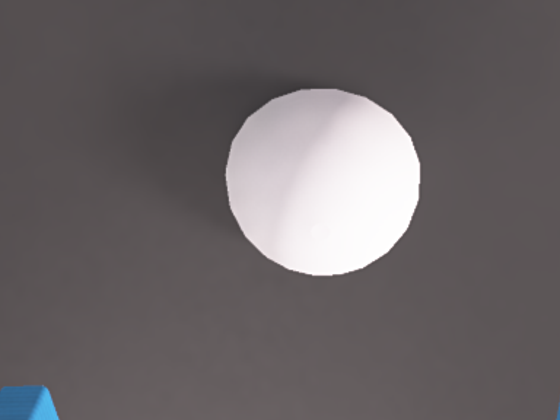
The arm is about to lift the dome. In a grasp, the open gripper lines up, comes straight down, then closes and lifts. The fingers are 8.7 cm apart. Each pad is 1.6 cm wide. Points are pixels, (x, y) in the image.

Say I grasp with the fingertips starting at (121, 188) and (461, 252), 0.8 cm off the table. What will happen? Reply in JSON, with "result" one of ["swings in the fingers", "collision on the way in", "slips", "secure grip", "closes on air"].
{"result": "secure grip"}
